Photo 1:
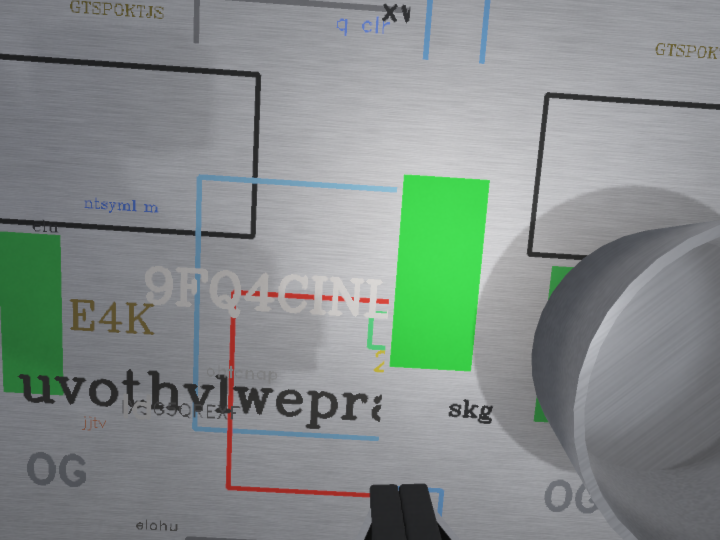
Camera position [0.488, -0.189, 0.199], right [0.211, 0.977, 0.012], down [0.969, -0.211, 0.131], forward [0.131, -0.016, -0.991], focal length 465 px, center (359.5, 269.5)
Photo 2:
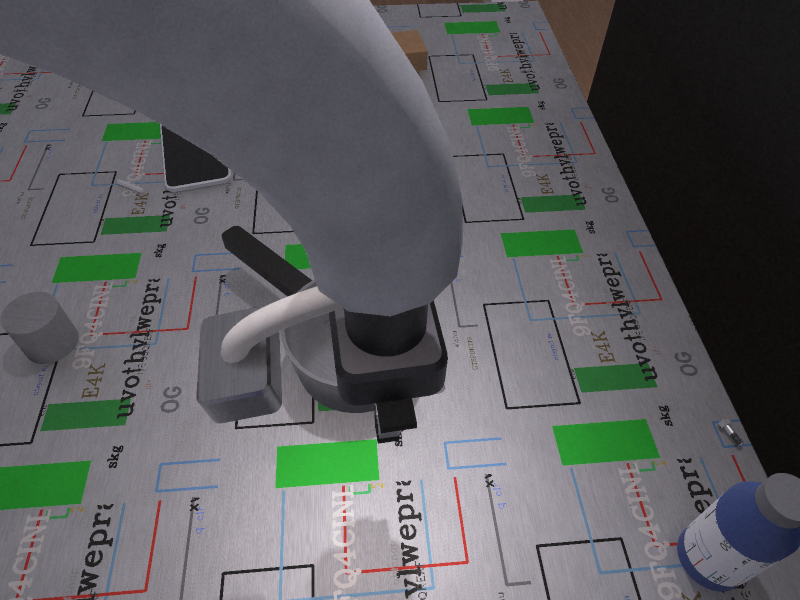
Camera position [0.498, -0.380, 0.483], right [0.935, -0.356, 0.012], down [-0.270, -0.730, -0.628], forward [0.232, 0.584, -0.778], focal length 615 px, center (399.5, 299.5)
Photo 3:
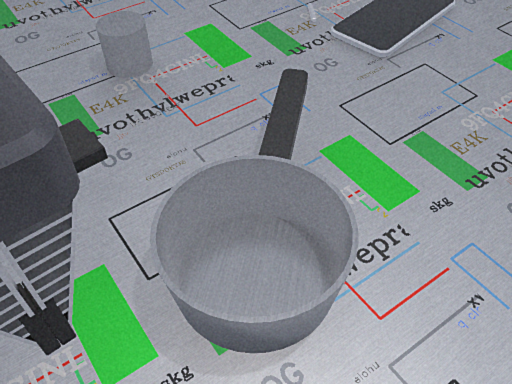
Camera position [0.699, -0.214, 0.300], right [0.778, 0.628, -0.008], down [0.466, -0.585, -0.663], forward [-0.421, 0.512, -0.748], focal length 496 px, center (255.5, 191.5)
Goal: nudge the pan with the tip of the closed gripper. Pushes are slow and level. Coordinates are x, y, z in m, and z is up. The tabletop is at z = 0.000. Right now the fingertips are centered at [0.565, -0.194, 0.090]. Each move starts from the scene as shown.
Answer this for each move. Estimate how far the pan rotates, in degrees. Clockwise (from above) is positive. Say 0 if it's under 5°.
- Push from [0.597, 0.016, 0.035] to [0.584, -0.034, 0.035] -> 0
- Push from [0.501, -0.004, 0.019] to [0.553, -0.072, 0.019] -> -30
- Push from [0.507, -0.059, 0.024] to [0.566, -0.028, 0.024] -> 28
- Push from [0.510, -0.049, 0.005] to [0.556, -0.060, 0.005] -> 0
